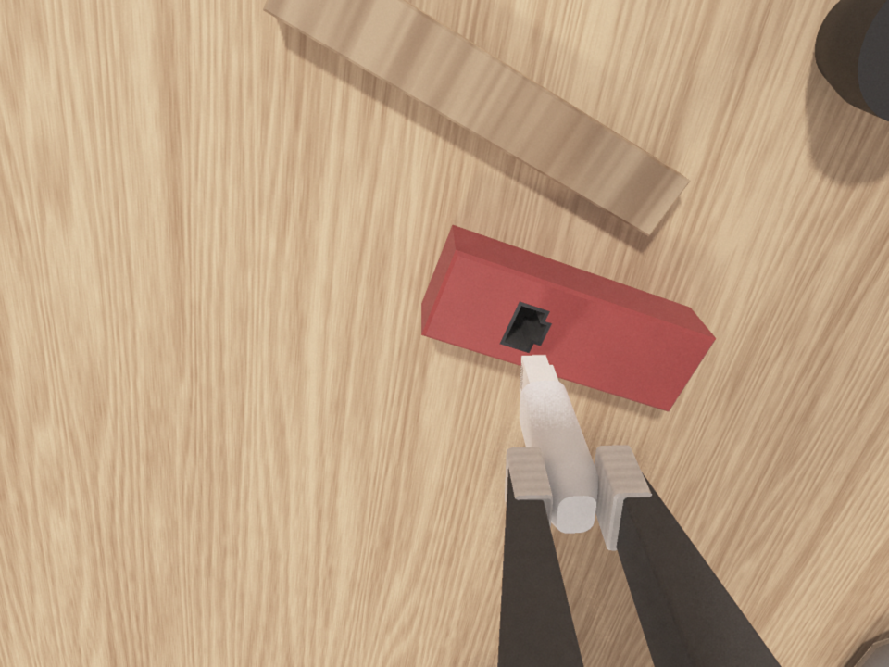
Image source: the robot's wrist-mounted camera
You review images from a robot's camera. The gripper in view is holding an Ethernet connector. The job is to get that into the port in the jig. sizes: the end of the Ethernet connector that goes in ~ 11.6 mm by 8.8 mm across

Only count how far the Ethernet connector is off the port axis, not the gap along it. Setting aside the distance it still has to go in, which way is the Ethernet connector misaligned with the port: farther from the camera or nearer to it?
Farther

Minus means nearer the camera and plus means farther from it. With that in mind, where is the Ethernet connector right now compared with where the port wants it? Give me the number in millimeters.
+9.6 mm

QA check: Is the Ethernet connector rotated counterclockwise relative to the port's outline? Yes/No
Yes

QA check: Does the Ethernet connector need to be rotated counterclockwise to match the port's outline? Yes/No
No

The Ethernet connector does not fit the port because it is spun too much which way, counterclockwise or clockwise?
counterclockwise

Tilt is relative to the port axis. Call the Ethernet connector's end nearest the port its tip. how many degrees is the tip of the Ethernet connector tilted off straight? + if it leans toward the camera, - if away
+2°
